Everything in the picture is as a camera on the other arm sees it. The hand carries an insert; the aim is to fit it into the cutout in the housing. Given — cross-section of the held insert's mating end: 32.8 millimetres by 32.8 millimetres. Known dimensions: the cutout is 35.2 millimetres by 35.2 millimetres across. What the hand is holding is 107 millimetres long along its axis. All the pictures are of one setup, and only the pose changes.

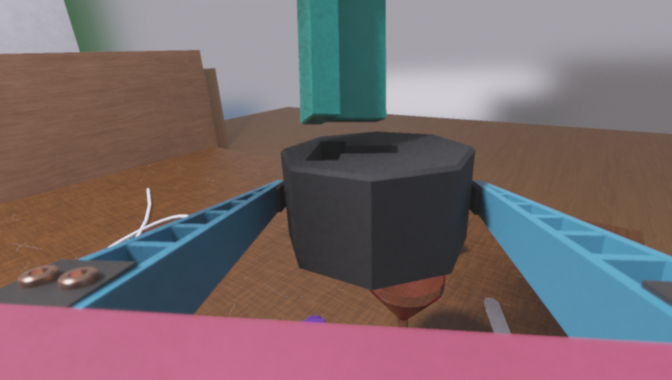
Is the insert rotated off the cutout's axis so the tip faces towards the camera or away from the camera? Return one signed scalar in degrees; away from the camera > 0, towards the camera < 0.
-14.0

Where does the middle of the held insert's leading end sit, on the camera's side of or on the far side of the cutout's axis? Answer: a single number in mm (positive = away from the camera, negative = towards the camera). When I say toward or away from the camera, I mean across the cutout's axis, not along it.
6

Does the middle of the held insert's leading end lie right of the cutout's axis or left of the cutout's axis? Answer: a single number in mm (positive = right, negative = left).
-4

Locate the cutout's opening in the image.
(355, 149)

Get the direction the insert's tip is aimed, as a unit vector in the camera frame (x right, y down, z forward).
[0.02, 0.99, 0.10]

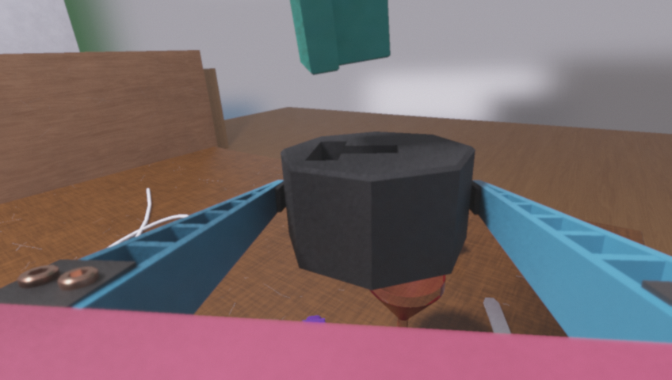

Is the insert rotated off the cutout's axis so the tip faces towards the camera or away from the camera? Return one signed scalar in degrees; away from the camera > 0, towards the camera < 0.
9.7

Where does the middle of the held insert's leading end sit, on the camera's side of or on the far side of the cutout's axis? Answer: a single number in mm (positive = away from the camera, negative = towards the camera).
6

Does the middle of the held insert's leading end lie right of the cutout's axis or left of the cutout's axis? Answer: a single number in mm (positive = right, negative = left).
-3

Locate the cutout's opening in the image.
(355, 149)

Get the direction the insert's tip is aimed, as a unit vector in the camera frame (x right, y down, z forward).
[0.13, 0.86, 0.48]

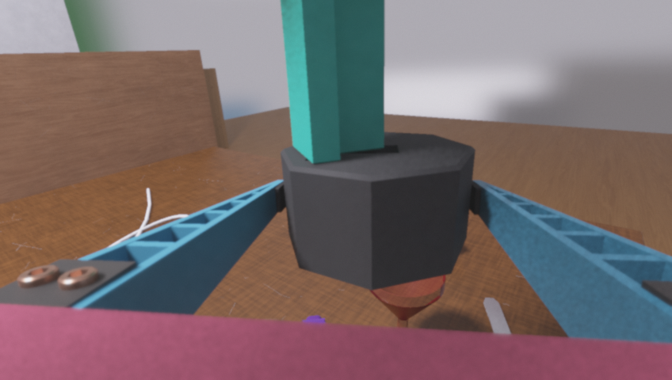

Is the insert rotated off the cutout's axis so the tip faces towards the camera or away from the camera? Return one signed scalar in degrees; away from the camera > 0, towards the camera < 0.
0.0

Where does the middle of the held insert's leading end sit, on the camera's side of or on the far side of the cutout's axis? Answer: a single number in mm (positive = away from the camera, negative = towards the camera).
-2

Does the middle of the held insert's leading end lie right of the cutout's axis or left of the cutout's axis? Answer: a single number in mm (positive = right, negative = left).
-6

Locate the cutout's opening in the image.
(355, 149)

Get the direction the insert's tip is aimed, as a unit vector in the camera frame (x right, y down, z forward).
[0.04, 0.94, 0.34]

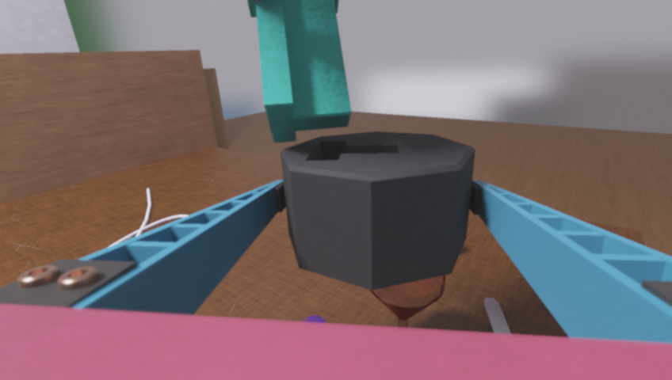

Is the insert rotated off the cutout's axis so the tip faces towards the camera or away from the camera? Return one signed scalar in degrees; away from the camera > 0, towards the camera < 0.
-34.6

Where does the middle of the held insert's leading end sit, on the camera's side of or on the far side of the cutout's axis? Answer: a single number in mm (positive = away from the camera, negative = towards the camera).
1

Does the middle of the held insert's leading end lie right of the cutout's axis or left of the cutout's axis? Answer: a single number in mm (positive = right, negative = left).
-18

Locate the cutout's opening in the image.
(355, 149)

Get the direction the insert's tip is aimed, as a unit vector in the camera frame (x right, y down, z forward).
[0.13, 0.96, -0.26]

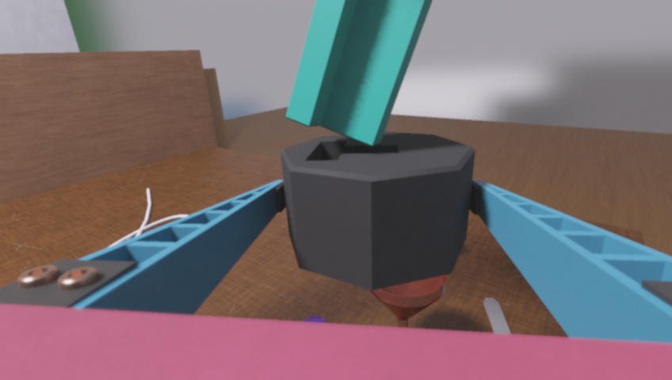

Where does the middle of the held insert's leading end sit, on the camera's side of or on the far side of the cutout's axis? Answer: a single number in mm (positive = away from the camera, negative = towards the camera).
0

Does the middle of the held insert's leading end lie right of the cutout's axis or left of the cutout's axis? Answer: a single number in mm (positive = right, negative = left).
-6

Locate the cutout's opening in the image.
(355, 149)

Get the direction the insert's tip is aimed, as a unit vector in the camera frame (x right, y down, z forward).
[-0.30, 0.90, 0.33]
